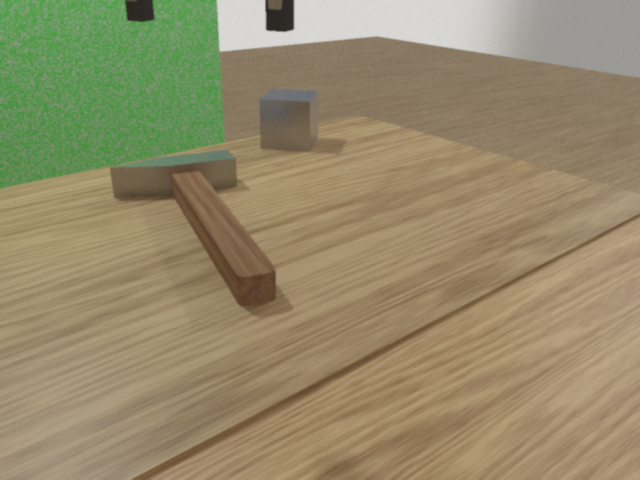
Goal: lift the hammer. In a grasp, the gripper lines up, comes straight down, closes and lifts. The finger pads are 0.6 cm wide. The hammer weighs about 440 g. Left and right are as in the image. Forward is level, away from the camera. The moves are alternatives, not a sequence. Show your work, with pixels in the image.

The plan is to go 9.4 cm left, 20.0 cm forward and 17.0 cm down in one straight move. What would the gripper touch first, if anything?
Path of the gripper's tip: [207, 25] to [147, 207]
Height above the table: 15.2 cm to -1.8 cm
After 21.9 cm, a finger hits the hammer at [116, 167].
Answer: The hammer

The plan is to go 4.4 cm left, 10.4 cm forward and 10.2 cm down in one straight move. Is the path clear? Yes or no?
Path of the gripper's tip: [207, 25] to [176, 169]
Height above the table: 15.2 cm to 5.0 cm
Nothing is in the way.
Answer: Yes
